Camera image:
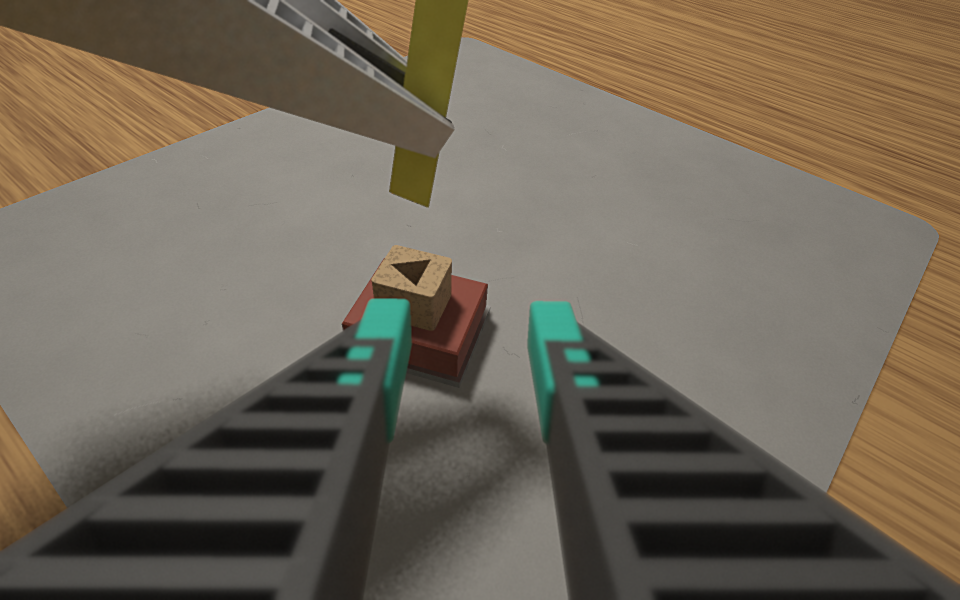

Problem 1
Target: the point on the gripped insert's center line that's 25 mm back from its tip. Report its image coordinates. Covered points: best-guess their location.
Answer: [428, 113]

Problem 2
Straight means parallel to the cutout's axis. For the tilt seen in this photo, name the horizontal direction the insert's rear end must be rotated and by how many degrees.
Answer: Left, 11°

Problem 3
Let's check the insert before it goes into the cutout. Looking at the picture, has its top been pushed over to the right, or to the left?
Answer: Right

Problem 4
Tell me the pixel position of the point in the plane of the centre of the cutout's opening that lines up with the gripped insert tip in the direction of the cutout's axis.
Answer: [417, 280]

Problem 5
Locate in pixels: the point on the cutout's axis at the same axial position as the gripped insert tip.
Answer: [408, 186]

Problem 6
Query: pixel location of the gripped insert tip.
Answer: [414, 196]

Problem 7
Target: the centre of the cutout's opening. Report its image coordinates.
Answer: [412, 269]

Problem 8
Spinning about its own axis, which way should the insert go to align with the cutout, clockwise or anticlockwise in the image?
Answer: It should go clockwise.

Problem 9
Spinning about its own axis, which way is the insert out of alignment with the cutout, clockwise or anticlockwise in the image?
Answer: It's out anticlockwise.

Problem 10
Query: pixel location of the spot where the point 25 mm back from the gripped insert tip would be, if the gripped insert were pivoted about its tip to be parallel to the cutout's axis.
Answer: [410, 117]

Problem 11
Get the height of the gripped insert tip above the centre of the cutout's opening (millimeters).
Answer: 34.1

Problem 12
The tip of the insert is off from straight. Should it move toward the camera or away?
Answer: away

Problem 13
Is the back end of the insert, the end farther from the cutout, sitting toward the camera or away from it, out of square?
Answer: Away from it

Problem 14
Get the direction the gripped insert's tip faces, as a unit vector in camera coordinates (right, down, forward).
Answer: [-0.23, 0.77, 0.59]

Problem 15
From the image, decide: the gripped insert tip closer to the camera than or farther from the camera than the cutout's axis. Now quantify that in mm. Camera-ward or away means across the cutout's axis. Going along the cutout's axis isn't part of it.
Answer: 5.3 mm closer

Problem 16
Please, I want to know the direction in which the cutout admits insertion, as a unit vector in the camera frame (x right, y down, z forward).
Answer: [-0.05, 0.69, 0.72]

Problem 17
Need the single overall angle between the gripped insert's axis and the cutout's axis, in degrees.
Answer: 13
